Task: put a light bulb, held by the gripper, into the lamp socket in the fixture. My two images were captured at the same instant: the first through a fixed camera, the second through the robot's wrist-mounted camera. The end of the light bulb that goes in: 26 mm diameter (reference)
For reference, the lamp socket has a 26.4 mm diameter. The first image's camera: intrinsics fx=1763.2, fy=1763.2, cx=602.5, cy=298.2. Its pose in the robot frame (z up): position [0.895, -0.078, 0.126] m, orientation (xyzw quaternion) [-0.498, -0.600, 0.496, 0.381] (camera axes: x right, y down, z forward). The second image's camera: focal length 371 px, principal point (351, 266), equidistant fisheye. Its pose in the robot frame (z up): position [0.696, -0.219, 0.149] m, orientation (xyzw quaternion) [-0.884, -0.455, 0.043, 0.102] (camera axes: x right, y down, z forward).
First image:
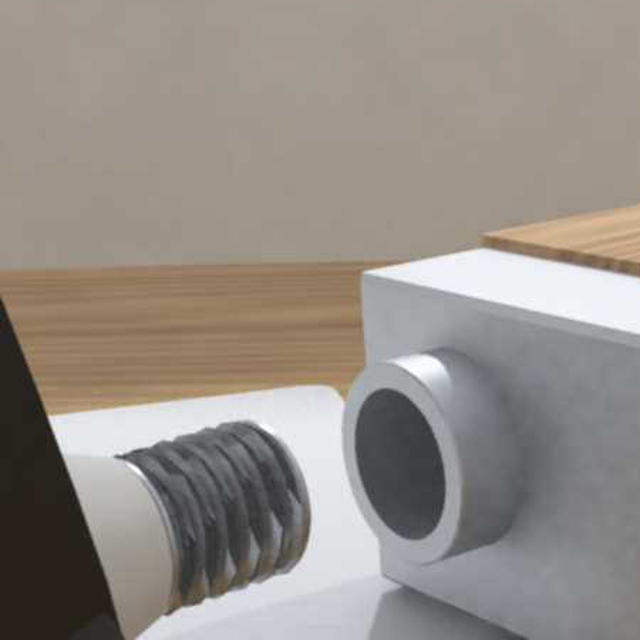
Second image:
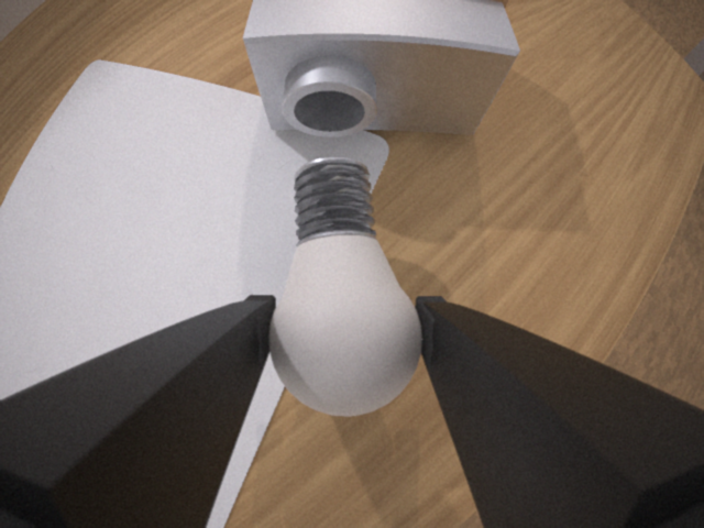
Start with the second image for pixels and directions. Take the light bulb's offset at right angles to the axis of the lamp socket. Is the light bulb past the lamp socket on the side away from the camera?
No

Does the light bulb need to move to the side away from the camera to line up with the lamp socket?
Yes

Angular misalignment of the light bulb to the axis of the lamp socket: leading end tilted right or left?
Left
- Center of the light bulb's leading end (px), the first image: (264, 495)
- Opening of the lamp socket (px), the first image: (398, 464)
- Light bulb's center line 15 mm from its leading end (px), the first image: (184, 521)
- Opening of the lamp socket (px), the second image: (329, 112)
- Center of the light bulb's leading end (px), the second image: (331, 173)
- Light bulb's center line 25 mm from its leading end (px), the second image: (337, 244)
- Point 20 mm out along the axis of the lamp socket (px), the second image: (327, 158)
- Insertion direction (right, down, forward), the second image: [0.00, -0.98, 0.22]
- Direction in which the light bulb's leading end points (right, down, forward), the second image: [-0.09, -0.97, 0.21]
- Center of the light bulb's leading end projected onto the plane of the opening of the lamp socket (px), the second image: (333, 109)
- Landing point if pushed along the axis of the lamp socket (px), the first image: (403, 456)
